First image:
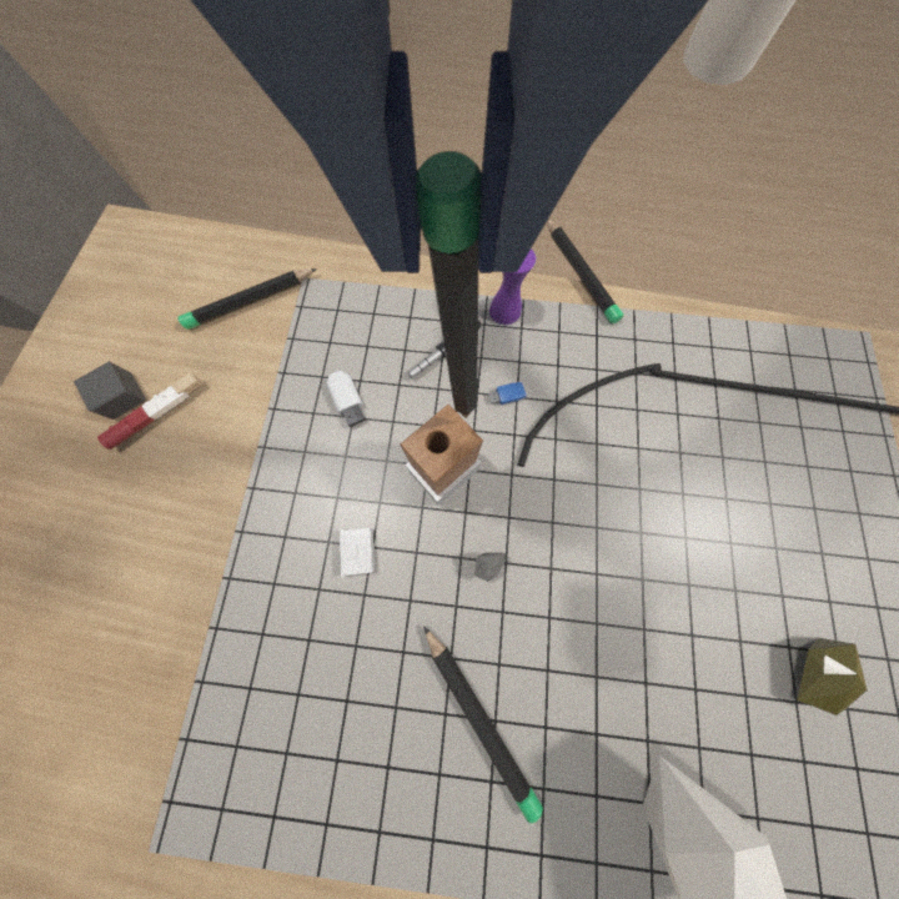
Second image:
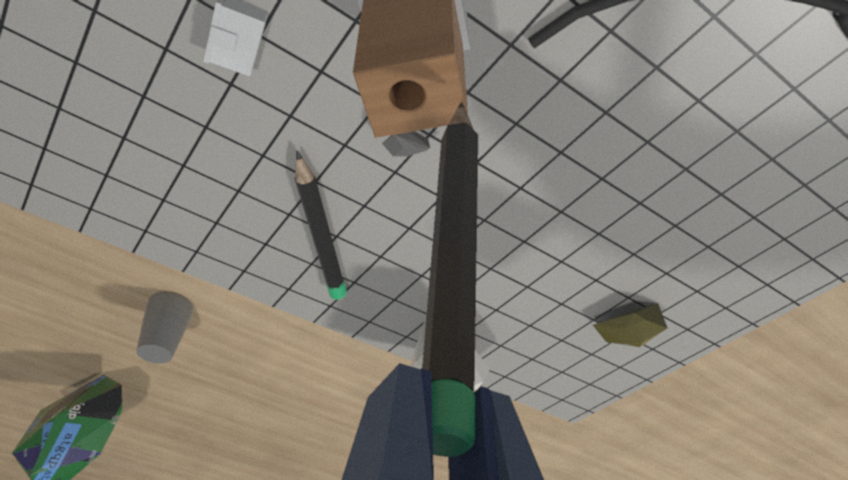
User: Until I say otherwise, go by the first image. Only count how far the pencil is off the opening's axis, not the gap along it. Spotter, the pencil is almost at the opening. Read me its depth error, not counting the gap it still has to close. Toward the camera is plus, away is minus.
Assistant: -10.3 mm
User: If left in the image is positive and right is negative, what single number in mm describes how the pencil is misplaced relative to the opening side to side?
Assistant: -13.3 mm
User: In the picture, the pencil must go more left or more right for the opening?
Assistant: More left
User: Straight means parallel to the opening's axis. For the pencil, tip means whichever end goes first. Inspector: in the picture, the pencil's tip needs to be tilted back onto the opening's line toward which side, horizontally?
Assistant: Left
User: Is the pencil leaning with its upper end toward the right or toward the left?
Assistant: Its upper end is leaning toward the left.
